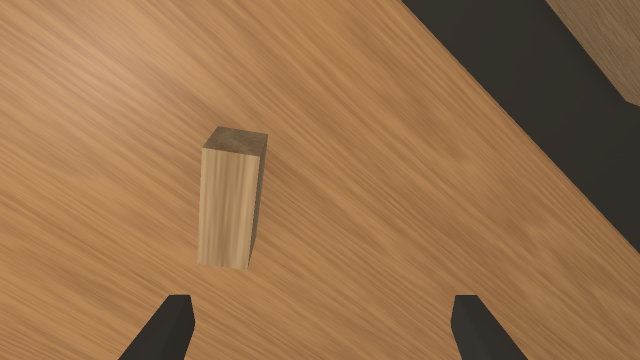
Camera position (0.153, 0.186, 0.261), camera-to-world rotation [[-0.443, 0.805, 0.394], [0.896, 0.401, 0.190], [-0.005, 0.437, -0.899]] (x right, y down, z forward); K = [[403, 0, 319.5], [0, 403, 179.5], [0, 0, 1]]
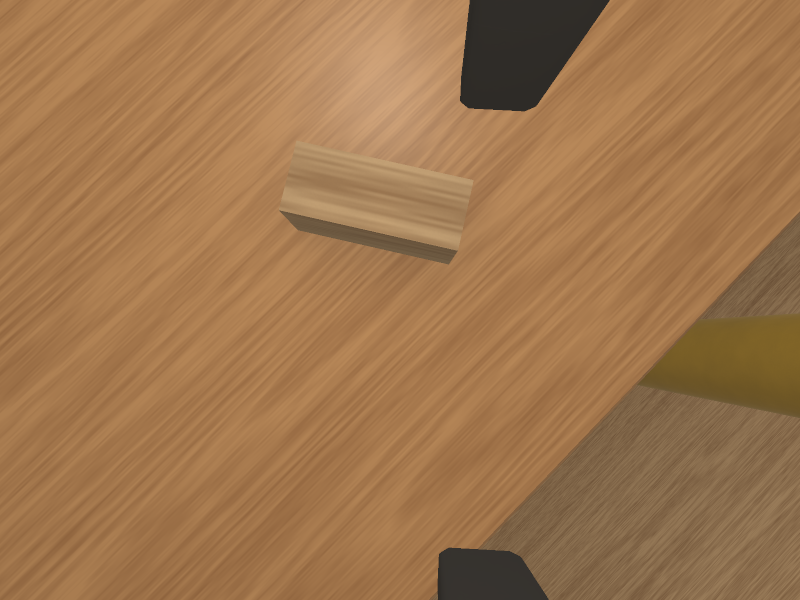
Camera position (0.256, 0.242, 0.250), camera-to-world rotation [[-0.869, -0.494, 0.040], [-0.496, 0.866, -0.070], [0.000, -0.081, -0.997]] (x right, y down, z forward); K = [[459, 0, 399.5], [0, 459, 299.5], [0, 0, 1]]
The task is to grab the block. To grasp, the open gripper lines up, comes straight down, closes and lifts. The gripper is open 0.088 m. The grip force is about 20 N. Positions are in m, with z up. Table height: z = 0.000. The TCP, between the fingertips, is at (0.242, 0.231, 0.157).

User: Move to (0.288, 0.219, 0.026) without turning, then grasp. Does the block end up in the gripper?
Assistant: No.

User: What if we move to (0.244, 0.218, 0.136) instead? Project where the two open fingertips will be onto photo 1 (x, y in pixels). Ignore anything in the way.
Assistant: (177, 260) and (407, 260)

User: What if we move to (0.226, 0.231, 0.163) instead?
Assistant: (203, 288) and (486, 288)

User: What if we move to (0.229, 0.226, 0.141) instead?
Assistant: (204, 247) and (449, 247)
